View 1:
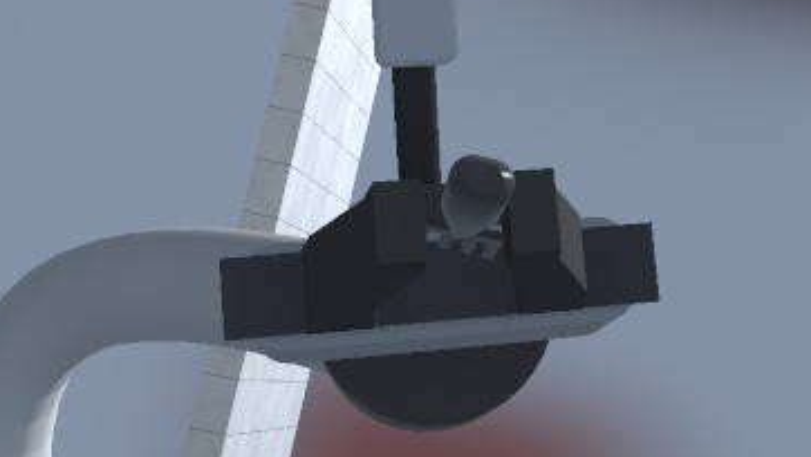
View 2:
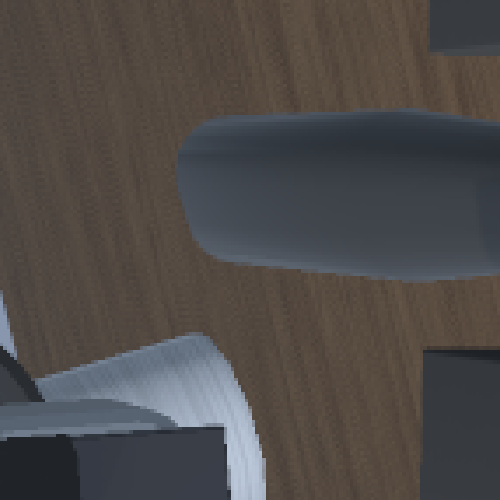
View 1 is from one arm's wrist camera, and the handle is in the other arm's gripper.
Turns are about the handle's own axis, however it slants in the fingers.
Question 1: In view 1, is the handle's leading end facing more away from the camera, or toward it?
Toward
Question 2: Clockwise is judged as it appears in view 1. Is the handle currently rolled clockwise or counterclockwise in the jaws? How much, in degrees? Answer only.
Clockwise, 17°
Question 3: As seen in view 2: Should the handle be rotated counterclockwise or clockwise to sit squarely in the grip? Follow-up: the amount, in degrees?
Clockwise, 17°
